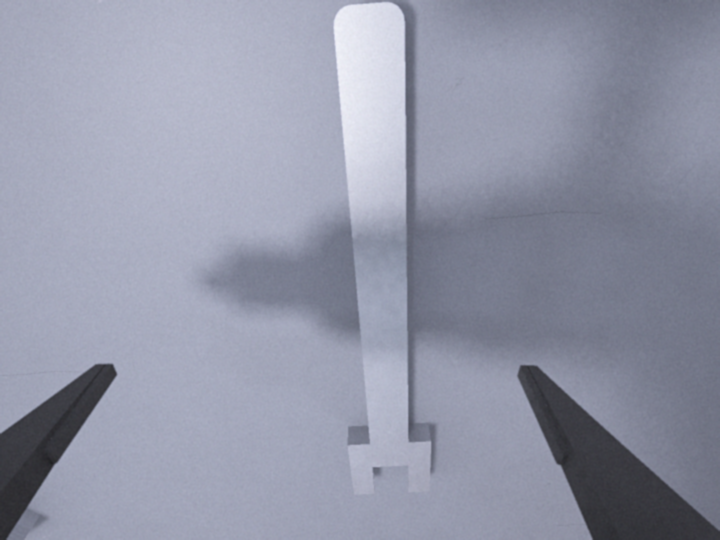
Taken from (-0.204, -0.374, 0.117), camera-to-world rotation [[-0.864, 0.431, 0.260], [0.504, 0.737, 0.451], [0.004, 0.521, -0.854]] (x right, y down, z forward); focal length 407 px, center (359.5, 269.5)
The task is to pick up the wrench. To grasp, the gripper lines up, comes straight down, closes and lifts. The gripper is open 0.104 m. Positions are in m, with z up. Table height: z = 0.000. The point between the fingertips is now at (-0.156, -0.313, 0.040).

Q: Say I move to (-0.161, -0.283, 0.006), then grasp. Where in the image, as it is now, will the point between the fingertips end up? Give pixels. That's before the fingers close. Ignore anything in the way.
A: (382, 346)

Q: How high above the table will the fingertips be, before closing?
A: 0.006 m

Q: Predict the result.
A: It's held firmly, and lifts cleanly.

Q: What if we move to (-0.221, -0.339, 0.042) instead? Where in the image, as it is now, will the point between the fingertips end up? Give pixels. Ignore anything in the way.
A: (534, 160)

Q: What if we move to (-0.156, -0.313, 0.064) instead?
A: (308, 450)
